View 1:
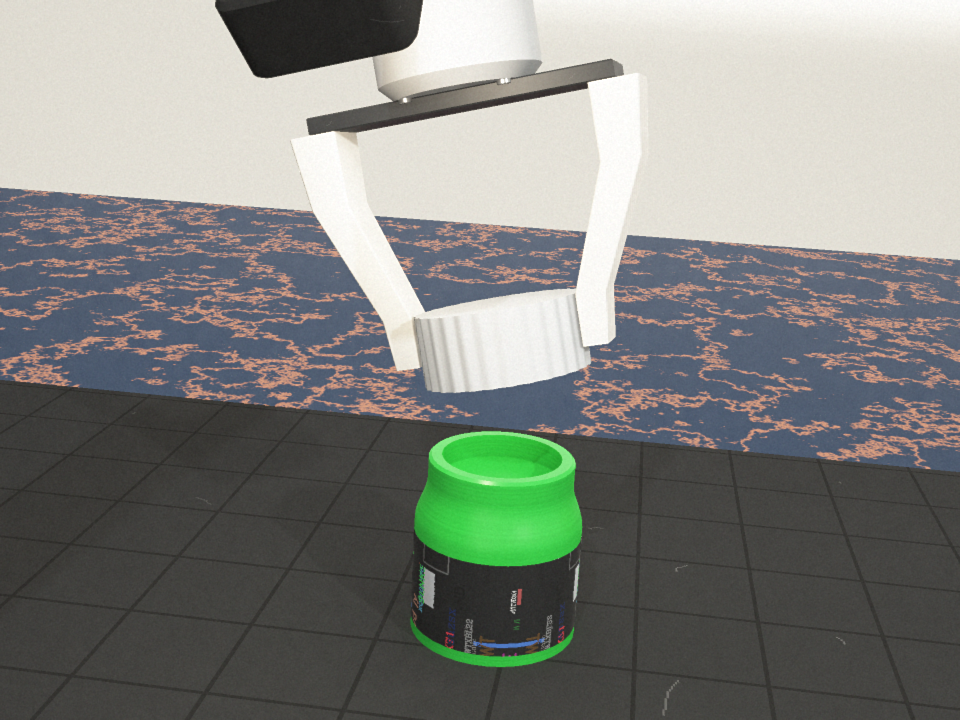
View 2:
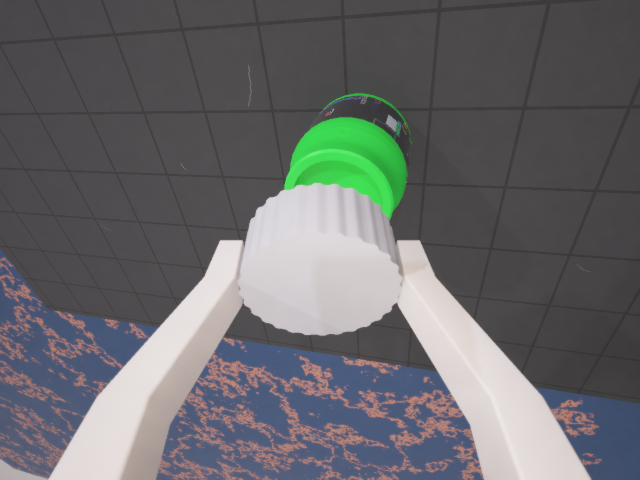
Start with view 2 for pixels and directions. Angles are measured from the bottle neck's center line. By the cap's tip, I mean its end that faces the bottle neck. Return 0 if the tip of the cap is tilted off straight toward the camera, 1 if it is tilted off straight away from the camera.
0
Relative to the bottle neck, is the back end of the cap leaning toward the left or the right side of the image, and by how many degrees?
Toward the right side, 15 degrees
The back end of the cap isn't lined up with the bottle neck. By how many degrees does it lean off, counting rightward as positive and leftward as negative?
+15°
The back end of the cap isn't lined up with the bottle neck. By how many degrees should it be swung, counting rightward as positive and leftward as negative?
-15°
